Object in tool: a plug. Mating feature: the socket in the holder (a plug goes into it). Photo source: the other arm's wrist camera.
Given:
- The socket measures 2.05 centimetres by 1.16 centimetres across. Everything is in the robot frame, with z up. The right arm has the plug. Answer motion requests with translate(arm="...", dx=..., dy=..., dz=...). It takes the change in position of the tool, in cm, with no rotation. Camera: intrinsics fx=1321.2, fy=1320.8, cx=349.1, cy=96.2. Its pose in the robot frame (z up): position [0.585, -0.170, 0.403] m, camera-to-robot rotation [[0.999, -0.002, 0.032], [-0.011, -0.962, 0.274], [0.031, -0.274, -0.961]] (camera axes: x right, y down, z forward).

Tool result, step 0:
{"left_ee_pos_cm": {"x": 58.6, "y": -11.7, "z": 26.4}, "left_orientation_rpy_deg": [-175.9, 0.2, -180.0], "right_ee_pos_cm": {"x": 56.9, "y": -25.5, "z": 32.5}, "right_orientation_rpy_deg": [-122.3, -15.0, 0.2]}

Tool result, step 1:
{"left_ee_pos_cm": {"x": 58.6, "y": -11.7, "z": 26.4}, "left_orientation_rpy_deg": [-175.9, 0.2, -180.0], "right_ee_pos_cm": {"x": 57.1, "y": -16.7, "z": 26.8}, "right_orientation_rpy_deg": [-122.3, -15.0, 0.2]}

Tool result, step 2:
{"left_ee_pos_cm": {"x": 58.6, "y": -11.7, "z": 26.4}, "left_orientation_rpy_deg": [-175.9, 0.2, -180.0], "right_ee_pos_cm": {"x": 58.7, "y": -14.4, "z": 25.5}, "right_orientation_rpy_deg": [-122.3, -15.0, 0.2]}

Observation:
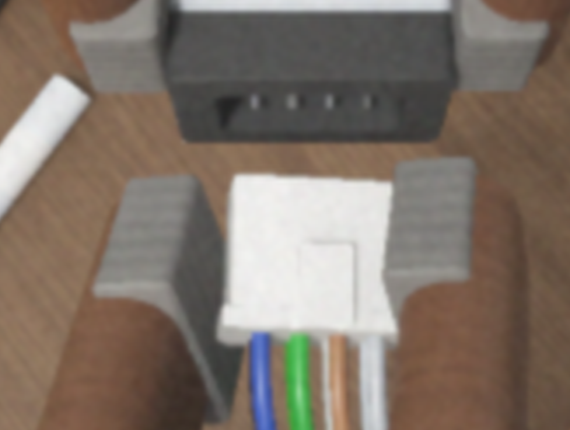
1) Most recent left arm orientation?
[-175.9, 0.2, -180.0]
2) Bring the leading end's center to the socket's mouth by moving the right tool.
translate(arm="right", dx=-0.1, dy=0.7, dz=0.8)
